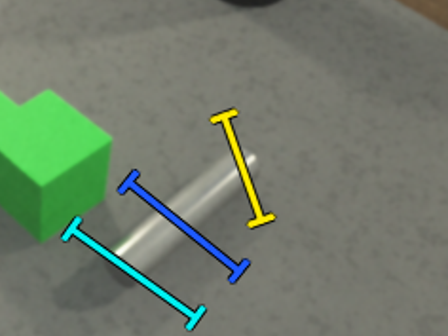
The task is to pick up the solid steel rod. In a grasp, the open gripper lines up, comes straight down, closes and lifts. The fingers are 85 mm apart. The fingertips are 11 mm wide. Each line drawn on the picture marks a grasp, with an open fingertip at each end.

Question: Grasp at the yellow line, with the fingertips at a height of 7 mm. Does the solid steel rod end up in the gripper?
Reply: No
